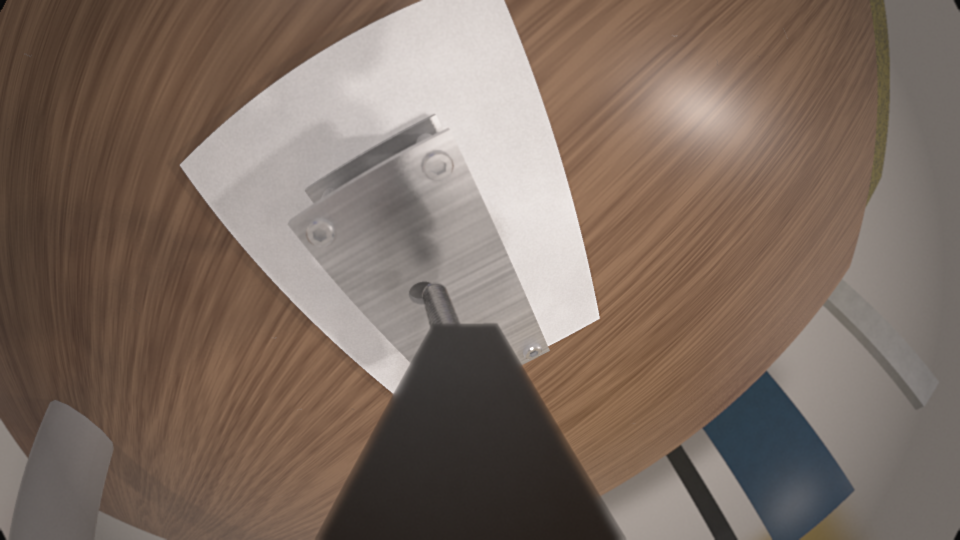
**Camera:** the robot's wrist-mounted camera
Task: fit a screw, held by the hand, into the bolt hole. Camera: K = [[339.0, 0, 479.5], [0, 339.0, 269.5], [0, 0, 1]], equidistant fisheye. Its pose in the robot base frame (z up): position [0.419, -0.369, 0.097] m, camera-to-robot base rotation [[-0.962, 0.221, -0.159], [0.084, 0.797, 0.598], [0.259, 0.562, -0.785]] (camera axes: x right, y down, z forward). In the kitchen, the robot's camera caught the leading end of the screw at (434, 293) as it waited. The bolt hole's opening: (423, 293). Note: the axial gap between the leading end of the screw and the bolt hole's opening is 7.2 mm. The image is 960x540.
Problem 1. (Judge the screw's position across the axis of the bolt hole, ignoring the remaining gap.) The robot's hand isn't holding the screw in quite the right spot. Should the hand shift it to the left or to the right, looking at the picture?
It should shift it to the left.
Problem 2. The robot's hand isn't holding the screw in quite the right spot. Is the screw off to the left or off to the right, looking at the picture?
It's off to the right.
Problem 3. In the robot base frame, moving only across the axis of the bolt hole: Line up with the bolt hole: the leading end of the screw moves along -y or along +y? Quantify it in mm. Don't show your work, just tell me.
5 mm +y
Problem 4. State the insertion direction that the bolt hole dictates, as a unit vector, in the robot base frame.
[0.00, 0.00, -1.00]
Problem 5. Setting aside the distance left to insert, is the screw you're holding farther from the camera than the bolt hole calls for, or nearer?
Nearer
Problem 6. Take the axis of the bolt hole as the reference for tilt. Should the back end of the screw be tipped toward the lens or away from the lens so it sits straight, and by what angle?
Away from the lens, 9°
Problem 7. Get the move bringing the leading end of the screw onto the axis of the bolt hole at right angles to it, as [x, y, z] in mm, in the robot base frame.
[2.8, 5.0, 0.0]
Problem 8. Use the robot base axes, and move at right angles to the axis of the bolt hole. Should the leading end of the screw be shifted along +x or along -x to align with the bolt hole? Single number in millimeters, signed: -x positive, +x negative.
-3
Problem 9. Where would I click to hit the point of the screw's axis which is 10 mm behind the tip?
(442, 317)
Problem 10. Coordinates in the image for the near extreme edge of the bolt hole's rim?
(420, 282)
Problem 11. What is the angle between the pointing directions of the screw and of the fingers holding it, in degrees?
16
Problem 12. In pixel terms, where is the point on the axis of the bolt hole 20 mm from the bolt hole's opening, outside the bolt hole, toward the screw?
(435, 351)
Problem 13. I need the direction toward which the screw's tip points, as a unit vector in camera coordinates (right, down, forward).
[-0.27, -0.43, 0.86]
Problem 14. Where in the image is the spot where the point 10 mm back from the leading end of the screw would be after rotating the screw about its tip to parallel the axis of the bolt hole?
(442, 323)
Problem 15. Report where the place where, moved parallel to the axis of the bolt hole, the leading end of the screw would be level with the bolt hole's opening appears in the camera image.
(430, 275)
